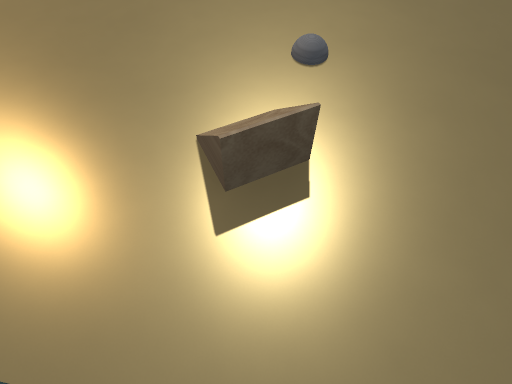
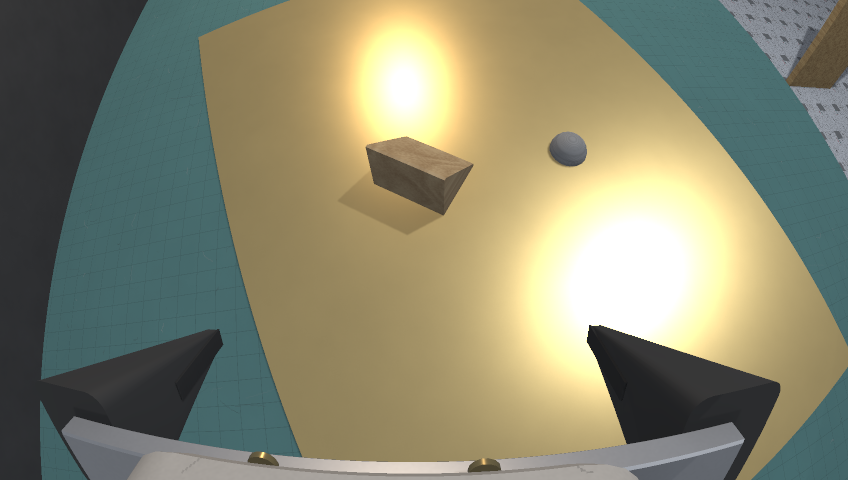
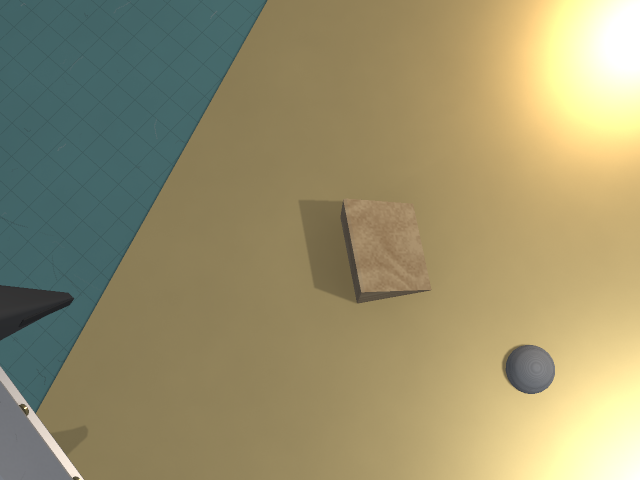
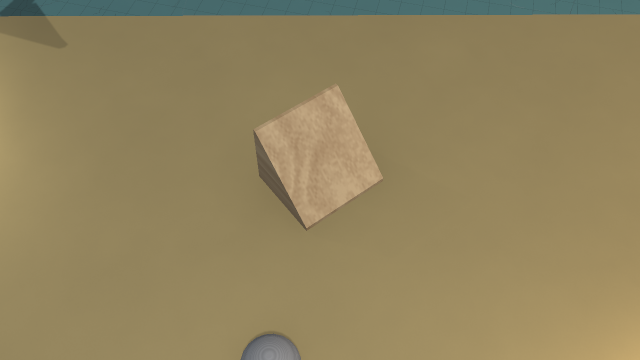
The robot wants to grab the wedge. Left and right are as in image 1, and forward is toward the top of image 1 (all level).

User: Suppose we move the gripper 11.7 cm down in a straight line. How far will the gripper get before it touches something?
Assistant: All the way
